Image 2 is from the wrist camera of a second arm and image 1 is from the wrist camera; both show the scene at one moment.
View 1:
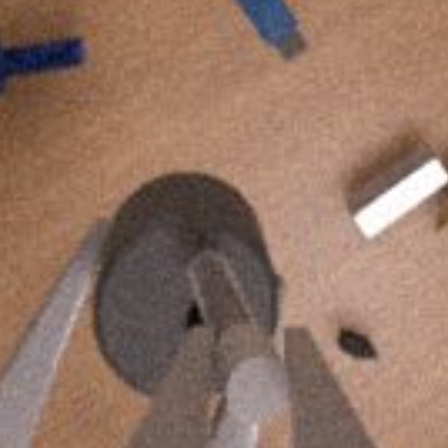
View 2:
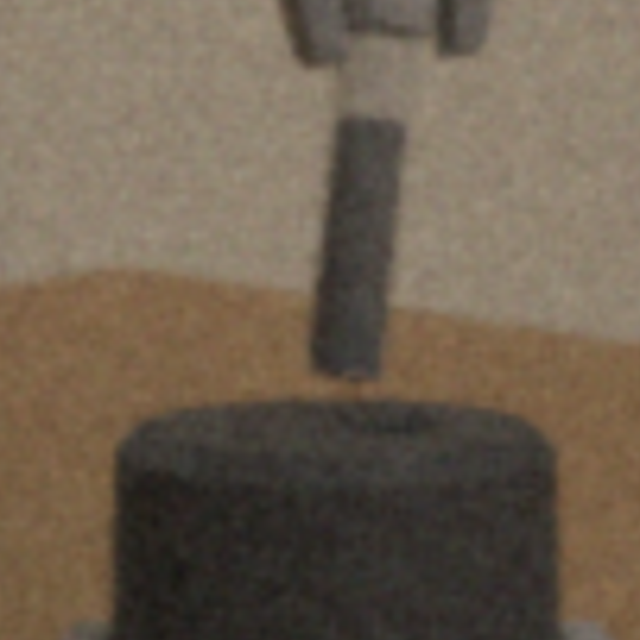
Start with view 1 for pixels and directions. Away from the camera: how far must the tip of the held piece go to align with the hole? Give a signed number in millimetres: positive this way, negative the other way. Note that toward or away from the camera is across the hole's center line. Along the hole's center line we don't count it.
14.0
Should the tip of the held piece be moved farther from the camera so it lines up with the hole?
Yes
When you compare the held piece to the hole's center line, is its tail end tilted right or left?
Right
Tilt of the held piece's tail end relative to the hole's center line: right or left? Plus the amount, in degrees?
Right, 7°
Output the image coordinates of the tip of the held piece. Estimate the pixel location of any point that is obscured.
x=207, y=269
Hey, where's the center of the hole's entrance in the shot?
x=207, y=319
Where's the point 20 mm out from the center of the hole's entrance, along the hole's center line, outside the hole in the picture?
x=211, y=360
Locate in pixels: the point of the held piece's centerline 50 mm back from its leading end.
x=252, y=374
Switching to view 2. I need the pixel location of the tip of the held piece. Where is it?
x=342, y=377
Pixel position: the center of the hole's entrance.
x=387, y=423
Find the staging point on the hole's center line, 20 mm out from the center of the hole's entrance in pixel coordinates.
x=386, y=238
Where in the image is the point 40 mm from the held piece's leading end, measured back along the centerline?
x=379, y=46
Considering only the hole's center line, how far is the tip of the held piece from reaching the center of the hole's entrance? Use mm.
3.4 mm
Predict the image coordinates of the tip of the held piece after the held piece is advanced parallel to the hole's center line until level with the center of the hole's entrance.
x=342, y=407
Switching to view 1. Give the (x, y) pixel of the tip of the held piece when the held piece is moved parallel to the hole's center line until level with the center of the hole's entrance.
x=207, y=263
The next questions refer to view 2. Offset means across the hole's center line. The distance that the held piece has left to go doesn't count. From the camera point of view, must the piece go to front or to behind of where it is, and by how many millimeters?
To front, 13.1 mm
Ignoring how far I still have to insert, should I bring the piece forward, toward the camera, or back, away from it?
I should bring it forward.
